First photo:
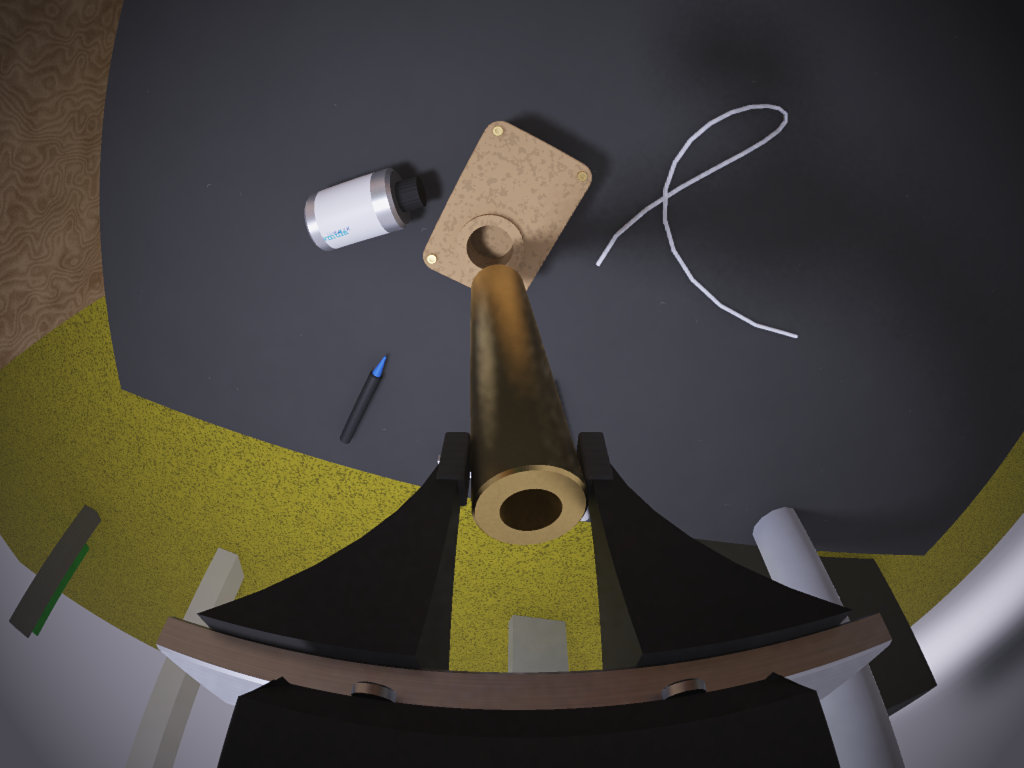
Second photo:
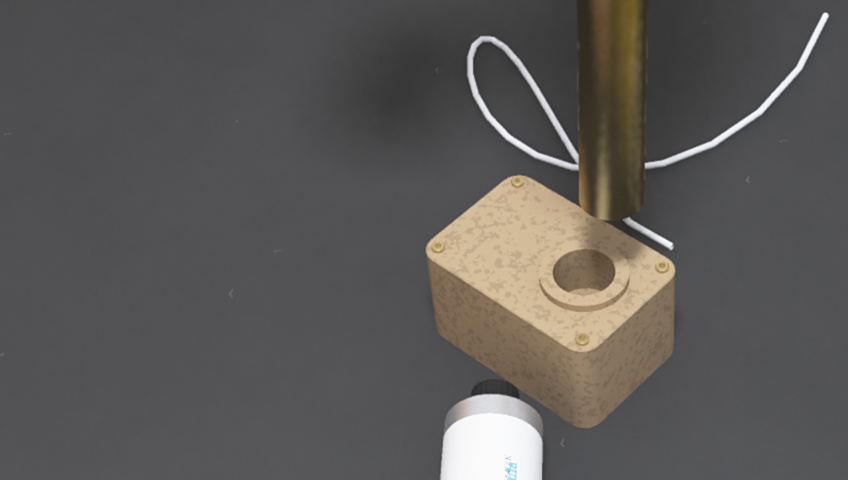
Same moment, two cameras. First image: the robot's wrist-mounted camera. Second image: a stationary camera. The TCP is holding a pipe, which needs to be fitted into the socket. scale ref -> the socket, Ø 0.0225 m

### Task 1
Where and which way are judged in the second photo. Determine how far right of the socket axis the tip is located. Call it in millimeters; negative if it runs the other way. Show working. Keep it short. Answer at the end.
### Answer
Tip at (611, 199), socket at (583, 271)
Gap along the axis ≈ 33.4 mm
Pushed straight in, it lands at (612, 265)
Its miss has a component of 29.1 px right
Scale that way ≈ 2.81 px/mm
Offset = 29.1 / 2.81 = 10.4 mm
So: 10.4
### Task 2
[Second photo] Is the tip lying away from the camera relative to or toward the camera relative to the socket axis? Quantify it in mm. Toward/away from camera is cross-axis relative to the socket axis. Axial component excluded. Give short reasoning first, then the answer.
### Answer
The second photo: tip at (611, 199), socket at (583, 271)
The first photo: tip at (497, 290), socket at (489, 248)
Let g be the gap along the axis, d the offset away from the second photo's camera, and s the offset to the right in the second photo
s ≈ 10.3 mm
In the second photo it looks 24.5 mm out along the axis: 0.67 g + 0.74 d - 0.01 s = 24.5
In the first photo it looks 7.2 mm across the axis (right is positive): 0.89 d + 0.46 s = 7.2
Solving: g = 33.7 mm, d = 2.8 mm
So: Away, 2.8 mm
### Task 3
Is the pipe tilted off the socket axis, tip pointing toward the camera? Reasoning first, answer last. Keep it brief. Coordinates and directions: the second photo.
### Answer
Tip at (611, 199)
50 mm back along its center line: (612, 80)
If it were straight, that would be at (609, 89)
The difference has a component of 9.3 px away from the camera
At about 2.05 px/mm, that's 9.3 / 2.05 = 4.5 mm
Its back end leans asin(4.5 / 50) = 5° that way, so its tip points toward the camera
So: Yes
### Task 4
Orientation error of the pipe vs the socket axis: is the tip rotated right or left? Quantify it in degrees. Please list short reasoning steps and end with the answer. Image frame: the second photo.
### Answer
Tip at (611, 199)
50 mm back along its center line: (612, 80)
If it were straight, that would be at (609, 89)
The difference has a component of 2.9 px right
At about 3.12 px/mm, that's 2.9 / 3.12 = 0.9 mm
Its back end leans asin(0.9 / 50) = 1° that way, so its tip points left
So: Left, 1°
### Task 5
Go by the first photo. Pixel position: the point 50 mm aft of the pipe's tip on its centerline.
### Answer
(505, 343)
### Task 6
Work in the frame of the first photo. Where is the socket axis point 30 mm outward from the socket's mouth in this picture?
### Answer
(485, 266)
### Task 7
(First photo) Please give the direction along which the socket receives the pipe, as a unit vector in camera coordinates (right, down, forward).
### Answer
[0.00, -0.53, 0.85]
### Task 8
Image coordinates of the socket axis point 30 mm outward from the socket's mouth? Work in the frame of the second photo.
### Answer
(581, 213)
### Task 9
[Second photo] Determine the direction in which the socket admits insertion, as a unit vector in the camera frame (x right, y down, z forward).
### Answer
[0.09, 0.69, 0.72]
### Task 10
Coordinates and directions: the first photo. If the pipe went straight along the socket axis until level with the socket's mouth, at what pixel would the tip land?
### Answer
(500, 266)
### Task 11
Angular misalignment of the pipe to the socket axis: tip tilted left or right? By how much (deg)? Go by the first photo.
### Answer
Left, 5°
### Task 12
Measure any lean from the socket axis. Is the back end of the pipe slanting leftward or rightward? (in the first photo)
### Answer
It slants rightward.
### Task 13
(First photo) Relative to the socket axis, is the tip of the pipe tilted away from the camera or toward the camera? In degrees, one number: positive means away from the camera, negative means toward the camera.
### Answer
1
